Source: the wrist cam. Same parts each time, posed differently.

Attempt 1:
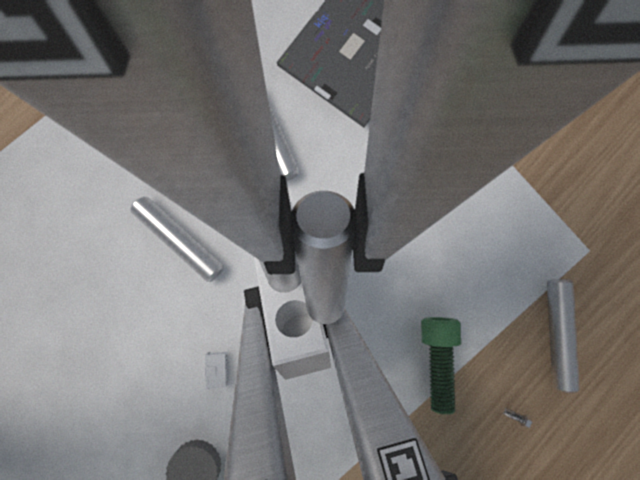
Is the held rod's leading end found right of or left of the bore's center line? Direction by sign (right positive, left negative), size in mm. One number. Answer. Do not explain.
16.7
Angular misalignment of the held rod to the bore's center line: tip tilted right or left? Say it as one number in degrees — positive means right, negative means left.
-1
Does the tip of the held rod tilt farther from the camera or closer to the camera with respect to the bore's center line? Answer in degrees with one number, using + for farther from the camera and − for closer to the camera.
3
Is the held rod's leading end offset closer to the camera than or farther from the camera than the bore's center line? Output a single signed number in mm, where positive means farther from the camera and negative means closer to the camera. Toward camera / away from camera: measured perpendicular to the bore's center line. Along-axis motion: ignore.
1.5
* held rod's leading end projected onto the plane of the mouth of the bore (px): (325, 307)
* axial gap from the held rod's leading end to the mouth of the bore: 2.7 mm

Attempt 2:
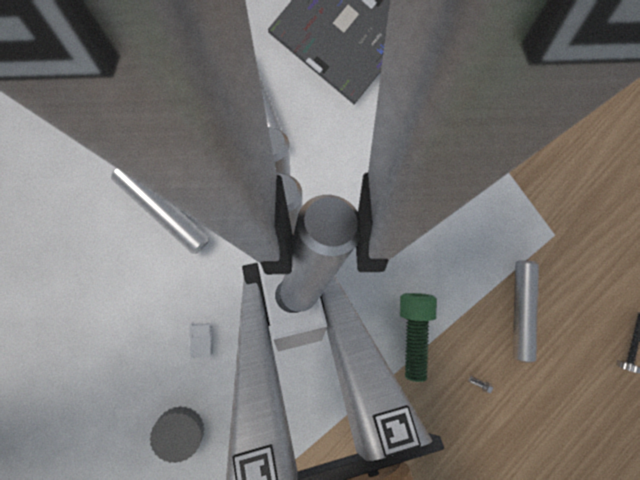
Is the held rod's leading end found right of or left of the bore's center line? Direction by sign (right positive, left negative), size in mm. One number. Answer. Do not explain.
3.0
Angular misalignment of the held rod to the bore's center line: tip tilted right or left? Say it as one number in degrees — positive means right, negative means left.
-5
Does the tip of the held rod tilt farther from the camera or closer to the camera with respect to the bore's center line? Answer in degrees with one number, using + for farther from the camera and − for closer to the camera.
3
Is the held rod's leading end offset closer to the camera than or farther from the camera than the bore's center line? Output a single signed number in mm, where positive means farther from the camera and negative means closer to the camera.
-1.1
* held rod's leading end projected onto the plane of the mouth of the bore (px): (299, 296)
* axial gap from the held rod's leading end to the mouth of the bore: 5.8 mm

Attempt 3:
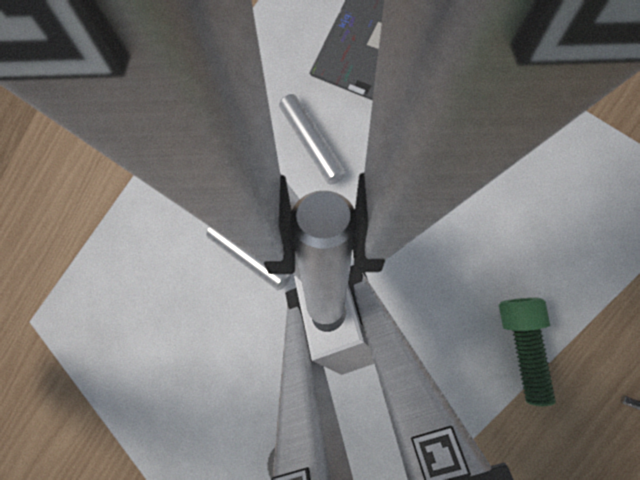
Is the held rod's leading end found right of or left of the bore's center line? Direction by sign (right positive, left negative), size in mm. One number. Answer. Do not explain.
1.2
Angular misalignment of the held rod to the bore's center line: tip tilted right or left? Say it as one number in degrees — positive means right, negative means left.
-20
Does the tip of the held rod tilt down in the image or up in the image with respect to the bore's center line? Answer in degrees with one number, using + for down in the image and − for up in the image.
-3
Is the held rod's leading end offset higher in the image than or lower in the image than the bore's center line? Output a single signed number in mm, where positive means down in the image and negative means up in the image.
-1.3
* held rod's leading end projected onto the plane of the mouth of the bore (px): (330, 310)
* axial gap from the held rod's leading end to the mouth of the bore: 7.8 mm

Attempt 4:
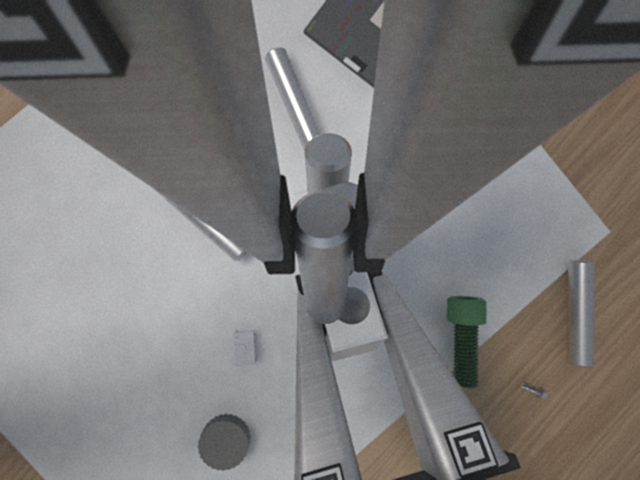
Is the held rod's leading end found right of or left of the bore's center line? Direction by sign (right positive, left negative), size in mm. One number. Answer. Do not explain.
-12.9
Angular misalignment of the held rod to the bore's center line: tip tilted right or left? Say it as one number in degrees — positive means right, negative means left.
1
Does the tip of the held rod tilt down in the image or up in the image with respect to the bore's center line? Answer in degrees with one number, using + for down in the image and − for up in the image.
3
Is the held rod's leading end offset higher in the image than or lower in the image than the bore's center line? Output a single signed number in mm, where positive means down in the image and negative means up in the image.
0.6
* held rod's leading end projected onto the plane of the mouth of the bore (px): (325, 306)
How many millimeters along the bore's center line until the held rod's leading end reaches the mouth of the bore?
Hard to tell when looking along the axis: roughly 0 to 12 mm. A side view would settle it.

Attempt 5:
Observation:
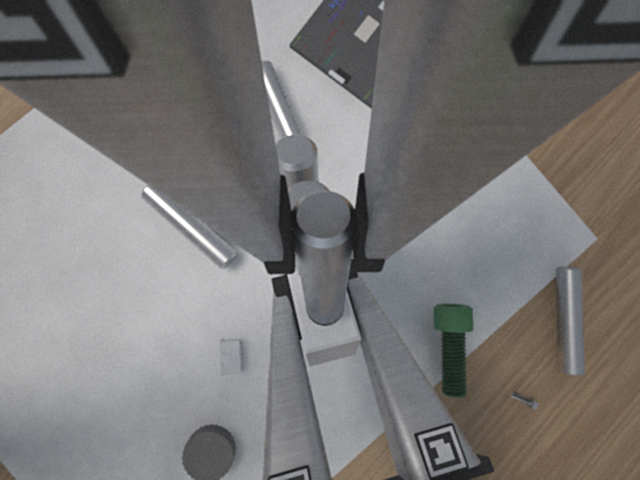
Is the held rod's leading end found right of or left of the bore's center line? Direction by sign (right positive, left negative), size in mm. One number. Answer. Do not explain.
0.0
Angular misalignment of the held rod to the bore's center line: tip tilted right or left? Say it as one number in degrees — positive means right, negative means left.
0
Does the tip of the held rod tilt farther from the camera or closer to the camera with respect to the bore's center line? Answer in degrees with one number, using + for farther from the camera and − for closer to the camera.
0
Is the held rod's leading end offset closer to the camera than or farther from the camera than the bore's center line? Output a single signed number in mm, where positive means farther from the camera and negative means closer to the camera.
0.0
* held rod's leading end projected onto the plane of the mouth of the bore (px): (325, 306)
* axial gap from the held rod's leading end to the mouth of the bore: 1.1 mm

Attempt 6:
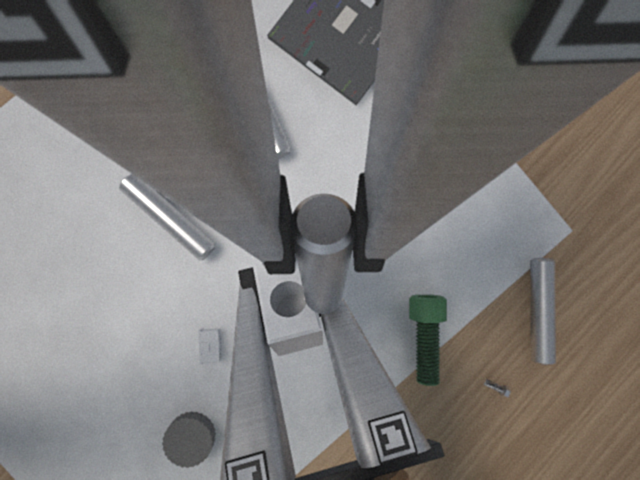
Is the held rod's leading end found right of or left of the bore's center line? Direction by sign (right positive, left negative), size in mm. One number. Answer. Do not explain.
17.9
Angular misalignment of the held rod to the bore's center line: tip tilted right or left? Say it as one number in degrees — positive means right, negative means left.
0
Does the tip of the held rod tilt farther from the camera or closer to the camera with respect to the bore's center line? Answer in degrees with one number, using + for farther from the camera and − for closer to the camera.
3
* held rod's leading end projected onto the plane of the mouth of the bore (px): (323, 297)
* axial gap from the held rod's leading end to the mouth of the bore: 3.9 mm

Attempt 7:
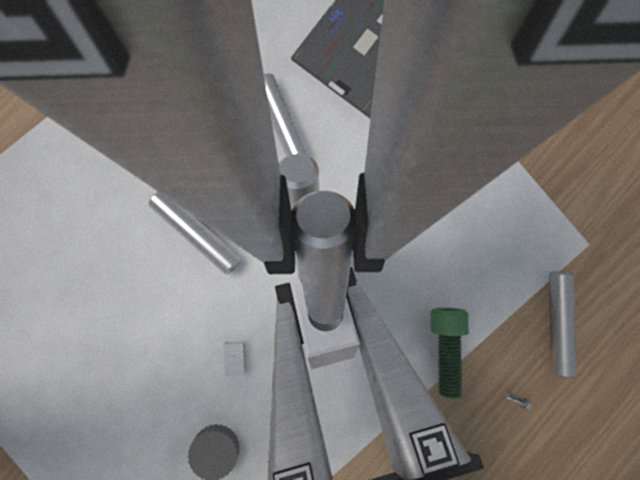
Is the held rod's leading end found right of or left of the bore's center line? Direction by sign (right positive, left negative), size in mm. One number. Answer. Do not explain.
0.0
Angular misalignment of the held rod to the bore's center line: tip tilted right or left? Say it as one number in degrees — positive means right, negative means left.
0
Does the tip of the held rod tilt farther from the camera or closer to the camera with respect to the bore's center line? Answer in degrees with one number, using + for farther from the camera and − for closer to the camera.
0
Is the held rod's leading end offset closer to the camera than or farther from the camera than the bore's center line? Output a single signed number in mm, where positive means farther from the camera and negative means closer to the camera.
0.0
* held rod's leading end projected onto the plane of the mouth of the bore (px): (325, 313)
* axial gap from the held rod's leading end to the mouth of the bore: 13.5 mm

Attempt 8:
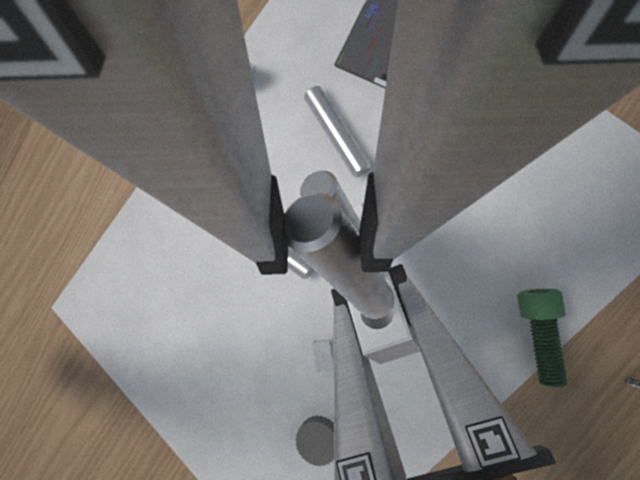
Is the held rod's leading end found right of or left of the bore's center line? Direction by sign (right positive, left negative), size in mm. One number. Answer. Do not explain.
5.0
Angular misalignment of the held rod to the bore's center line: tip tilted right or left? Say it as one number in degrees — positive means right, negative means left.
0
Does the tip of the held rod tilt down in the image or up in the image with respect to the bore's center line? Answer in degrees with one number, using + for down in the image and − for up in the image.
0
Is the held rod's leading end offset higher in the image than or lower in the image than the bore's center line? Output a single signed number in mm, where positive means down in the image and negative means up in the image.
0.8
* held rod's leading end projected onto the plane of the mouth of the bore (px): (385, 312)
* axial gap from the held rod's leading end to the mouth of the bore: 26.3 mm
